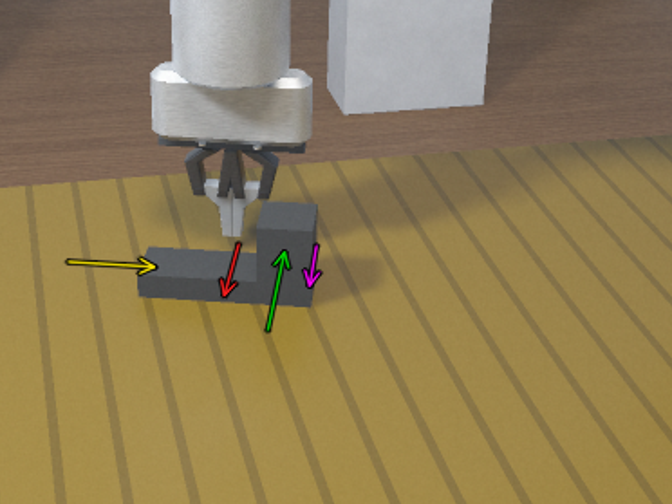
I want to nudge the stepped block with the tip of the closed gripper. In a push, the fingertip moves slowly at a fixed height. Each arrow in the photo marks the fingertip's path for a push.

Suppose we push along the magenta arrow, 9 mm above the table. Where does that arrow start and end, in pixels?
From [316, 245] to [309, 285]

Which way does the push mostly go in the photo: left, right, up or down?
down

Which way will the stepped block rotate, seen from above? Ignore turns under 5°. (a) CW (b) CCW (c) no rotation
a
